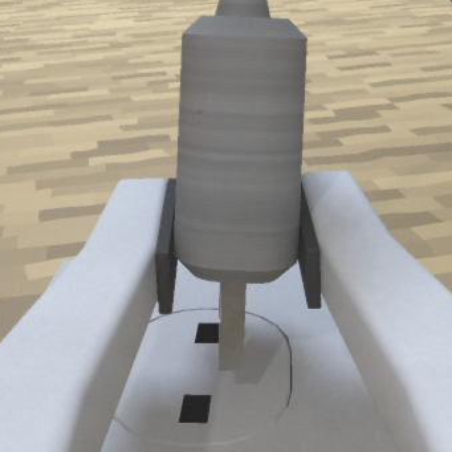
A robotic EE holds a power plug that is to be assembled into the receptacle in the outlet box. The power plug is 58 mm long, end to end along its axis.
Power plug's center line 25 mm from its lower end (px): [235, 200]

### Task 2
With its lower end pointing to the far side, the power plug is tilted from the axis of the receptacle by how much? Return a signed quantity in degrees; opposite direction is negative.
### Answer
-10
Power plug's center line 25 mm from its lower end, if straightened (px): [223, 208]
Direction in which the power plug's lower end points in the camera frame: [-0.04, 1.00, 0.02]

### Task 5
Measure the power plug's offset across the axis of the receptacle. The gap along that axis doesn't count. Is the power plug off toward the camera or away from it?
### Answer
away
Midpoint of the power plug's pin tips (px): [229, 337]

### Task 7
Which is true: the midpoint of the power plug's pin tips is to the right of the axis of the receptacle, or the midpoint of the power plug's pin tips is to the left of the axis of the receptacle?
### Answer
Right
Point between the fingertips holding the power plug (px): [234, 199]
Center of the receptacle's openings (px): [202, 367]

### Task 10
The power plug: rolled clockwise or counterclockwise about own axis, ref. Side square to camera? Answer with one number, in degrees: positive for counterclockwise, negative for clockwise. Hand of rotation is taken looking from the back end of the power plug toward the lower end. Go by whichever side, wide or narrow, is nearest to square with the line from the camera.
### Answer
+2

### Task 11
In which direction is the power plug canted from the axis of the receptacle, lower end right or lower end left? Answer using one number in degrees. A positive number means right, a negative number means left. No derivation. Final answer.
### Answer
-5

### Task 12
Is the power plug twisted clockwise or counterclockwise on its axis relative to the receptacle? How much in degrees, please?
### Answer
Counterclockwise, 5 deg

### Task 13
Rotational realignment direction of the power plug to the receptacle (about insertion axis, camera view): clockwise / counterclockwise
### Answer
clockwise
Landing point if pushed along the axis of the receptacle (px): [230, 356]
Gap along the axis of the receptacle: 3.9 mm
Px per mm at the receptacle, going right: 5.6
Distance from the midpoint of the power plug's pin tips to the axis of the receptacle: 5.9 mm
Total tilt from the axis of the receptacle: 11 deg
